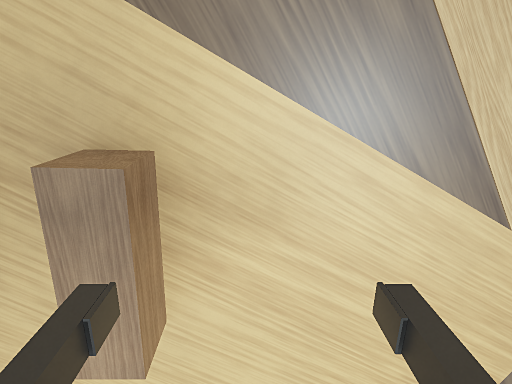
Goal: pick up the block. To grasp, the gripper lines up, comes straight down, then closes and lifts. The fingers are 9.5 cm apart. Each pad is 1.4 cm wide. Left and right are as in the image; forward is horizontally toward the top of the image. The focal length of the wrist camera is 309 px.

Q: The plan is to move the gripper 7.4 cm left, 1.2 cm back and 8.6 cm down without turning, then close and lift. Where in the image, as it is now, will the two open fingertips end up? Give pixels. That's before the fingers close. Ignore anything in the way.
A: [58, 231] and [207, 231]

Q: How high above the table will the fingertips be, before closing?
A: 1.4 cm

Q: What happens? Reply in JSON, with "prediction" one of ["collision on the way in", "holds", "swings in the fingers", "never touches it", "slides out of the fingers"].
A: {"prediction": "holds"}
